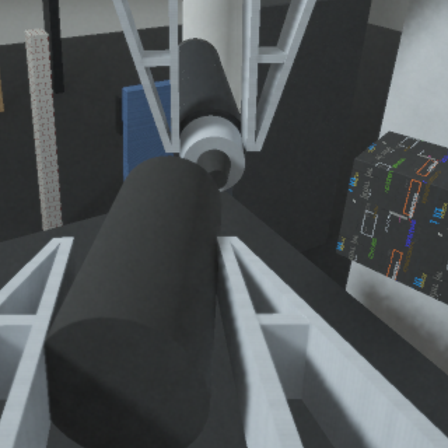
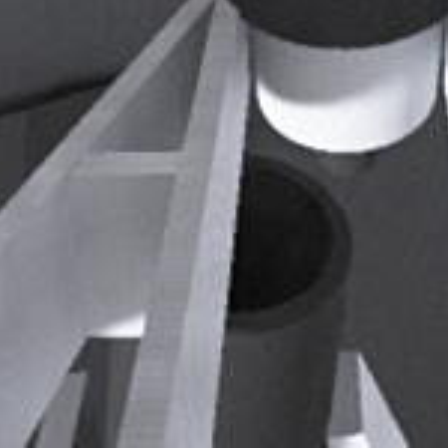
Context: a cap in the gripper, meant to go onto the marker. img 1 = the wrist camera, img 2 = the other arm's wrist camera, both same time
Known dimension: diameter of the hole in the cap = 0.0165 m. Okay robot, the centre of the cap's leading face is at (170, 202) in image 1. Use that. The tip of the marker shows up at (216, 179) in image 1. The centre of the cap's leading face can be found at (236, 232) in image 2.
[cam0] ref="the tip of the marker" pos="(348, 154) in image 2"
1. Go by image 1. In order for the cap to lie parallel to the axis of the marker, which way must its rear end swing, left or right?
right

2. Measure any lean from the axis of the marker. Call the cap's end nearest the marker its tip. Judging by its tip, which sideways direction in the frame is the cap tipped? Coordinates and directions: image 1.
Right

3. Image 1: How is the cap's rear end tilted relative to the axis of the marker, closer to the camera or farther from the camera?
closer

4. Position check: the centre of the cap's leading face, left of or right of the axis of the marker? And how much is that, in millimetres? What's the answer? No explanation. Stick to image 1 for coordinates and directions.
left, 10 mm

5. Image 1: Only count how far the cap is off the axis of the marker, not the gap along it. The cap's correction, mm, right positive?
10 mm
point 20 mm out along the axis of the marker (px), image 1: (226, 234)
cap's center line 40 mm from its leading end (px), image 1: (130, 348)
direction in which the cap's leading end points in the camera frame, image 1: [0.18, -0.31, 0.93]
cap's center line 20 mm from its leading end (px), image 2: (219, 408)
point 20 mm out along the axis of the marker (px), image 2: (352, 329)
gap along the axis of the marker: 9 mm
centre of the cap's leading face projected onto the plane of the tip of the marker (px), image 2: (230, 154)
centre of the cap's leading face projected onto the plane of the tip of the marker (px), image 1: (170, 181)
